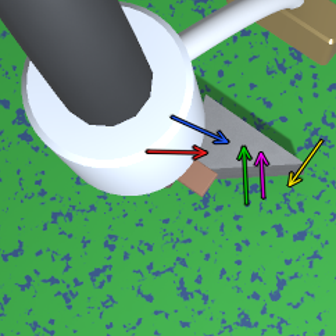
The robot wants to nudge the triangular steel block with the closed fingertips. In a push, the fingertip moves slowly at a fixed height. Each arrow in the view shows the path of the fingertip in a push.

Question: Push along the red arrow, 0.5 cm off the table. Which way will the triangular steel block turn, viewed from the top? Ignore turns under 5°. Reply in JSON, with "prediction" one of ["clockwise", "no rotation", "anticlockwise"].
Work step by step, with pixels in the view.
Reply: The push goes from (147, 151) to (205, 152).
In the view, it goes mostly right.
The center of mass is at (232, 148). Projected to the push's height, it's at (233, 153).
The push's line passes through the center of mass.
Pushing right, through the center of mass, slides it with almost no turn.
Answer: {"prediction": "no rotation"}
